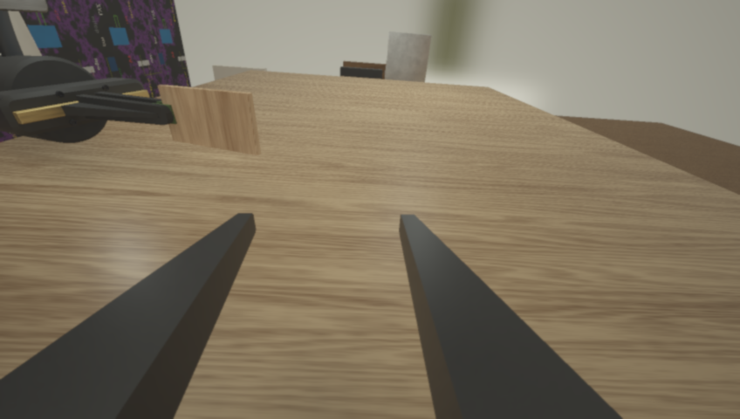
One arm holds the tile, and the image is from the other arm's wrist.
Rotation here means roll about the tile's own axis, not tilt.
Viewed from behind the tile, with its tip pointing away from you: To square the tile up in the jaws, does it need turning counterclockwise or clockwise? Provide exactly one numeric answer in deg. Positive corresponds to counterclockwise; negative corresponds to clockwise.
-3
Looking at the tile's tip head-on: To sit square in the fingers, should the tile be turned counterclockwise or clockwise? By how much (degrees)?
counterclockwise, 3°
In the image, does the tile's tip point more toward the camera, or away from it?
toward
